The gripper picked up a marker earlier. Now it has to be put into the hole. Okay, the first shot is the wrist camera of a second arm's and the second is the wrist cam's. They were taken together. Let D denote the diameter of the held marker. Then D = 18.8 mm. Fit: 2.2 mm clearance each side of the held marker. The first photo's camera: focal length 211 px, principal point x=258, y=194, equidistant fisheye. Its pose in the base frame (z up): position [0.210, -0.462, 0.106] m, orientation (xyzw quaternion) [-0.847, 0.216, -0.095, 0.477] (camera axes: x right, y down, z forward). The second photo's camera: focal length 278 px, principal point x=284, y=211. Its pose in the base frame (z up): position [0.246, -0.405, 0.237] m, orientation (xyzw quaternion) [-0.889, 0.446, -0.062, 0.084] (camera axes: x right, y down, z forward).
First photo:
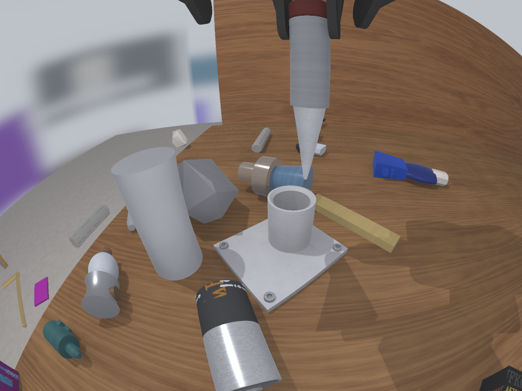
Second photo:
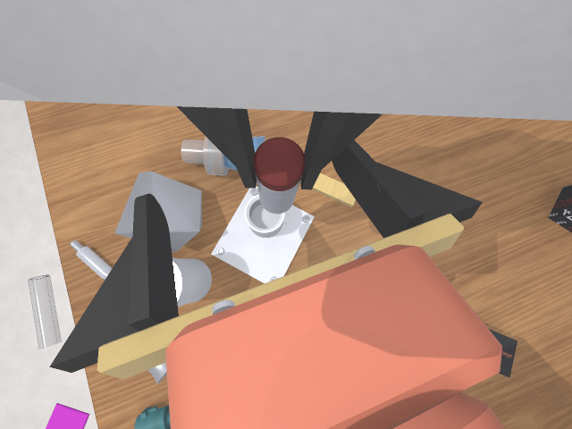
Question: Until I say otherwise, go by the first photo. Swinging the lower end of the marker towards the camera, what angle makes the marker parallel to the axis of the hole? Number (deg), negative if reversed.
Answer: 0

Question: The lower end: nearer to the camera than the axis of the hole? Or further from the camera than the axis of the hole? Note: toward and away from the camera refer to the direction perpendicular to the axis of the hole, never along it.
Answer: Nearer

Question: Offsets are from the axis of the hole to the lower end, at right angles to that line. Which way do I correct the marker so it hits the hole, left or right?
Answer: left

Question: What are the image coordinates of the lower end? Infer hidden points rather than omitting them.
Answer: x=305, y=178

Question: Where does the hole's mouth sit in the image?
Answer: x=291, y=197

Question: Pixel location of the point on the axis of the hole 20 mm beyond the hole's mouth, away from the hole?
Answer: x=293, y=167

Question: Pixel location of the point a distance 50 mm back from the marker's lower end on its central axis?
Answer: x=310, y=84

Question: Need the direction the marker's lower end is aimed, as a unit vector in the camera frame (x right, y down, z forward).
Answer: [0.03, 0.85, 0.53]

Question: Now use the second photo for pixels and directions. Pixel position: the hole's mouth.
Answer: x=264, y=212

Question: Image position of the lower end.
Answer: x=275, y=212

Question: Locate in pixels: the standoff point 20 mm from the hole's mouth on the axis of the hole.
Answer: x=263, y=206

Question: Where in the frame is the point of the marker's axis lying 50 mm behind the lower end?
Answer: x=277, y=191

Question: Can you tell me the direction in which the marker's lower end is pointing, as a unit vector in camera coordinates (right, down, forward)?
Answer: [-0.05, 0.21, 0.98]

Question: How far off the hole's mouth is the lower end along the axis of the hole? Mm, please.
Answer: 15.8 mm

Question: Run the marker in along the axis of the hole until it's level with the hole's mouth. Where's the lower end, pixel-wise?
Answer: x=275, y=216

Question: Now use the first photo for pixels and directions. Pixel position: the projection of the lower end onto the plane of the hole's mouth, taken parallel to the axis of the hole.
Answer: x=303, y=202
